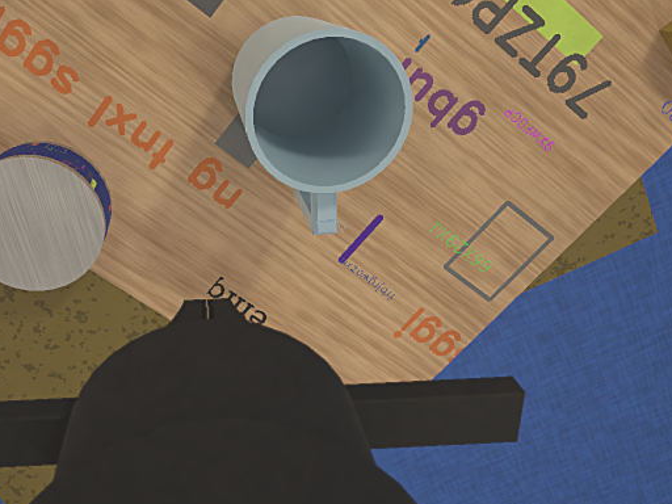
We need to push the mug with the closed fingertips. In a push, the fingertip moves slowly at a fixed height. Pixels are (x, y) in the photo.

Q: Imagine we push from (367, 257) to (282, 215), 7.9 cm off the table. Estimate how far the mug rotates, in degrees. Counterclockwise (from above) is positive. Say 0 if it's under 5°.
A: -20
